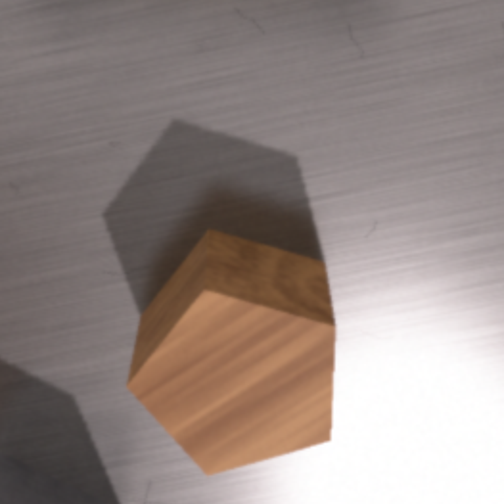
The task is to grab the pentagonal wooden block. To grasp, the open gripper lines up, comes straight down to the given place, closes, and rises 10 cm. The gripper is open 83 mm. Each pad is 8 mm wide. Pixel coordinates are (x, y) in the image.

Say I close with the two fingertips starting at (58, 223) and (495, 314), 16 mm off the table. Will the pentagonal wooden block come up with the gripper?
No
